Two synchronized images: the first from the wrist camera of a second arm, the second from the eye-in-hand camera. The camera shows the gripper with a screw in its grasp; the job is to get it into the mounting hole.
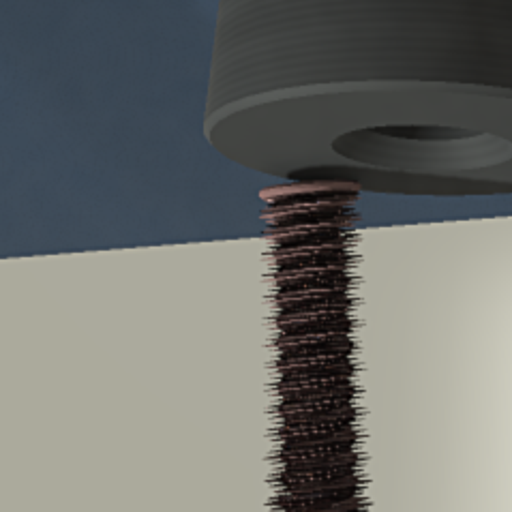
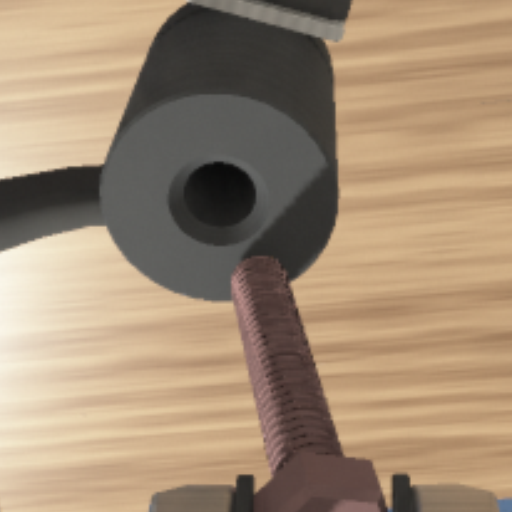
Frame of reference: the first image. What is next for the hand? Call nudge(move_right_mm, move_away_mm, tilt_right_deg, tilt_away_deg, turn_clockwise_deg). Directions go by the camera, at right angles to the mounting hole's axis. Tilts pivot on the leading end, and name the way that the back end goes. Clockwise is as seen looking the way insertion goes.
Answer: nudge(6.2, -7.2, -7, -8, 0)
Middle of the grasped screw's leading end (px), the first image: [310, 185]
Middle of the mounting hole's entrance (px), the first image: [424, 148]
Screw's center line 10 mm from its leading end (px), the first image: [315, 367]
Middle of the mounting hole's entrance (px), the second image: [218, 201]
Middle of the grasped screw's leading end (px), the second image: [258, 280]
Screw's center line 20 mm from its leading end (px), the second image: [287, 390]
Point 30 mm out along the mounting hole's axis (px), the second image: [187, 385]
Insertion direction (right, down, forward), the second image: [0.01, -0.39, 0.92]
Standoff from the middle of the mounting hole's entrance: 1 mm
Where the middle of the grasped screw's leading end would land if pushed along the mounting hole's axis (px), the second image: [258, 276]
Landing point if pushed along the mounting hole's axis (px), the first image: [311, 174]

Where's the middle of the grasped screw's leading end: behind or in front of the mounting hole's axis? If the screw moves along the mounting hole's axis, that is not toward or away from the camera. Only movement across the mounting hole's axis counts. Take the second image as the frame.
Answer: Behind

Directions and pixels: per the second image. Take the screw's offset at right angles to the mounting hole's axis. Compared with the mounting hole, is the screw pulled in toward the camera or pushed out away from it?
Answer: Pushed out
